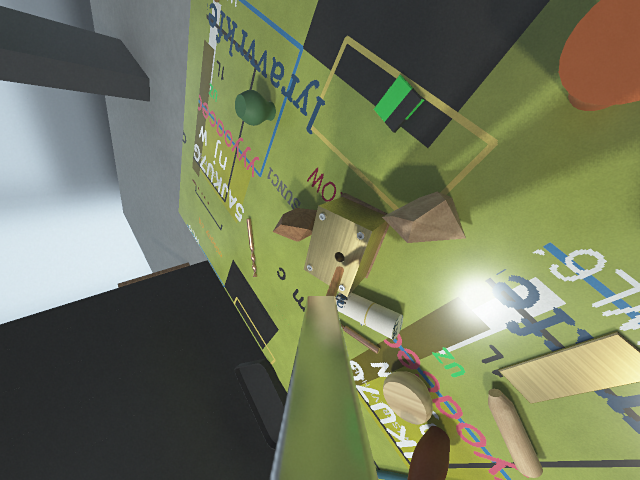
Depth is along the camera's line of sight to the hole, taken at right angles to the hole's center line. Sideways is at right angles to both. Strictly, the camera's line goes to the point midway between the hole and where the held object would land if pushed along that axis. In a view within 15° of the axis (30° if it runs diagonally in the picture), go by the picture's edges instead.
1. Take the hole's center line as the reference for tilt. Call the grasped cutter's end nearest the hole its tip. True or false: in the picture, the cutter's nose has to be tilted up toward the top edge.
False
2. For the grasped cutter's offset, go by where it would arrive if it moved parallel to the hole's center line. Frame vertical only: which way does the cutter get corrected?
Toward the top
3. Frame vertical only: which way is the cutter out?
Toward the bottom
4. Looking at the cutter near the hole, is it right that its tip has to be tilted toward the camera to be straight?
Yes
